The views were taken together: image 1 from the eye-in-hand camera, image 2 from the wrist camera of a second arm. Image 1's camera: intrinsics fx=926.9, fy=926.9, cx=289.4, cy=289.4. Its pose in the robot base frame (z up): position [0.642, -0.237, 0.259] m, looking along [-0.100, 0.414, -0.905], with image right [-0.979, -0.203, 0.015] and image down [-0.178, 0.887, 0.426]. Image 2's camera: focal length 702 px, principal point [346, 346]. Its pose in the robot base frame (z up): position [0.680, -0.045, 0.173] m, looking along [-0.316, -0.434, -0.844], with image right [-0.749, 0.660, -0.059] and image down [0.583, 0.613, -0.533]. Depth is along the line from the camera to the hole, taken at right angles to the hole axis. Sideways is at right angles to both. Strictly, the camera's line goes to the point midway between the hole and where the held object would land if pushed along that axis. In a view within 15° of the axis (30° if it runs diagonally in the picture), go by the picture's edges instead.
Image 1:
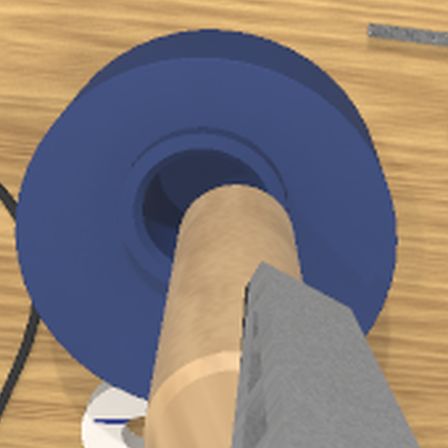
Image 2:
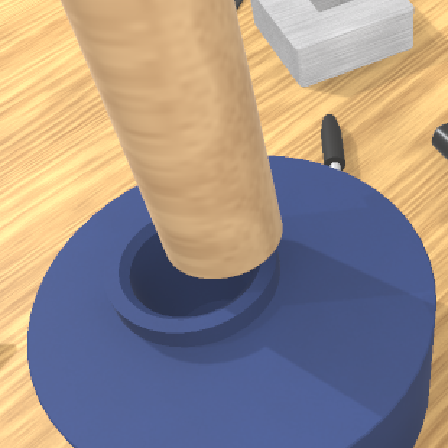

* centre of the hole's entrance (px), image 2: [190, 260]
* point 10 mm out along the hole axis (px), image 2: [179, 232]
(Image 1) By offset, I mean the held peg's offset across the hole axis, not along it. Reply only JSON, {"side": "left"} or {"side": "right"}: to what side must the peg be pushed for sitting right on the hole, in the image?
{"side": "left"}
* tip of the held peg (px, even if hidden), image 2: [225, 240]
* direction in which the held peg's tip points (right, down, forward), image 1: [-0.05, -0.37, 0.93]
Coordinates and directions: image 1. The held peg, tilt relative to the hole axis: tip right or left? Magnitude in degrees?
left, 2°
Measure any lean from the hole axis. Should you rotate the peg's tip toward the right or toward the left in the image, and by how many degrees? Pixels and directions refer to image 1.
Toward the right, 2°
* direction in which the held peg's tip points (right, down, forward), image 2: [0.08, 0.59, 0.80]
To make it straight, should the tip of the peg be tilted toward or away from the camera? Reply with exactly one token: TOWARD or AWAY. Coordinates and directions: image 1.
TOWARD
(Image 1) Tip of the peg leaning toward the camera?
No
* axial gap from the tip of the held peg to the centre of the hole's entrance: 2.5 mm
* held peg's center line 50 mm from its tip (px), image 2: [163, 42]
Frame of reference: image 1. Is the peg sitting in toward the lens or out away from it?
out
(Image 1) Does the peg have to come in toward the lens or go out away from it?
in
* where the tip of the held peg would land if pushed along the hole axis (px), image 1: [236, 234]
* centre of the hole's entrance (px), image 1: [203, 216]
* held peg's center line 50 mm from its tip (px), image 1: [236, 319]
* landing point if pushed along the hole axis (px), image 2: [227, 247]
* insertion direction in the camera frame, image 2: [0.06, 0.53, 0.84]
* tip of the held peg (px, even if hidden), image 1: [236, 238]
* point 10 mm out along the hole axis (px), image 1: [200, 231]
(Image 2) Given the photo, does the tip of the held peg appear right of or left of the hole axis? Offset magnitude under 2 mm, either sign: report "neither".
right
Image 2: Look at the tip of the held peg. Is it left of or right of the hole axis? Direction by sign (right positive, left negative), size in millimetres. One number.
9.4
